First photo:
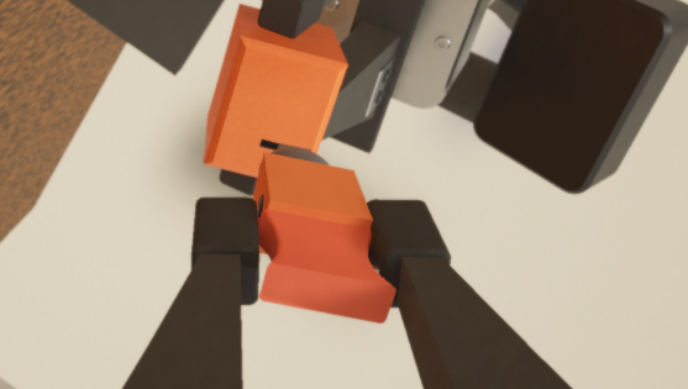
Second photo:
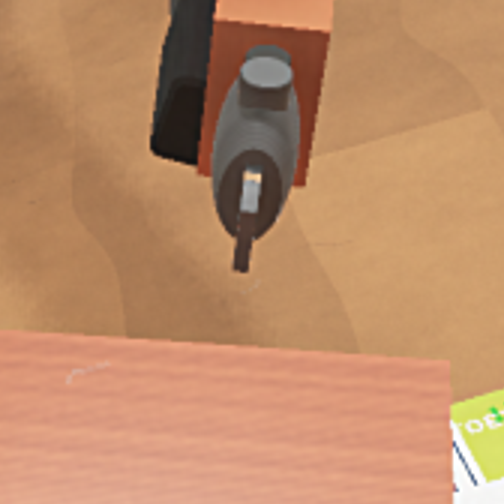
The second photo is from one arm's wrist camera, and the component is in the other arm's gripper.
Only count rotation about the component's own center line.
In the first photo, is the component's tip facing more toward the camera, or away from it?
Away
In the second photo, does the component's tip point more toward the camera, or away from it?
Toward
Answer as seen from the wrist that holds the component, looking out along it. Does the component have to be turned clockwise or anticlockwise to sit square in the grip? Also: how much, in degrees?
12° anticlockwise
